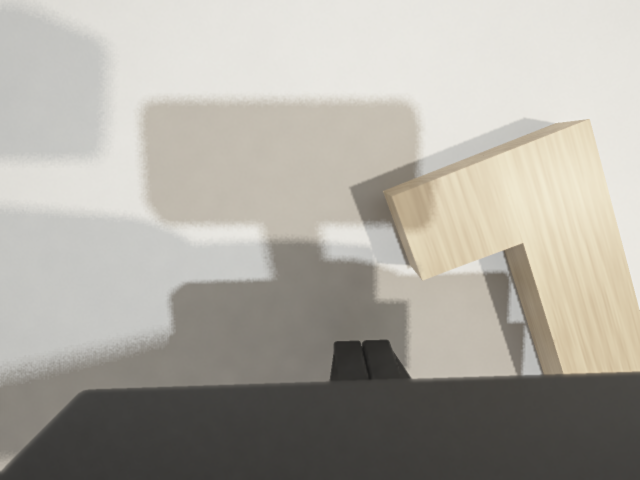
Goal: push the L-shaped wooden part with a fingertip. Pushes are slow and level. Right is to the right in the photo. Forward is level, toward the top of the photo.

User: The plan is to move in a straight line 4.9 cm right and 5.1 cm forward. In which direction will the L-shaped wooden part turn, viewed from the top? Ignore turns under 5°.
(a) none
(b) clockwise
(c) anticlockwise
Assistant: b
